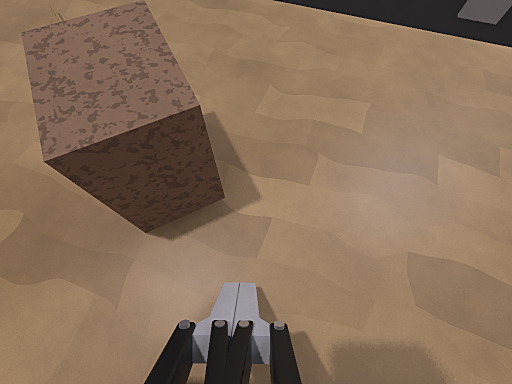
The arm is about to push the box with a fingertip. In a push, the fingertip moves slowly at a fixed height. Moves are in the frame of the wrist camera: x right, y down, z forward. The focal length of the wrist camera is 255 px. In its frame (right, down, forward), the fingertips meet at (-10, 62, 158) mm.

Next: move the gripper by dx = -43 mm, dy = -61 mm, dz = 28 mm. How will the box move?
It slides along with almost no turn.
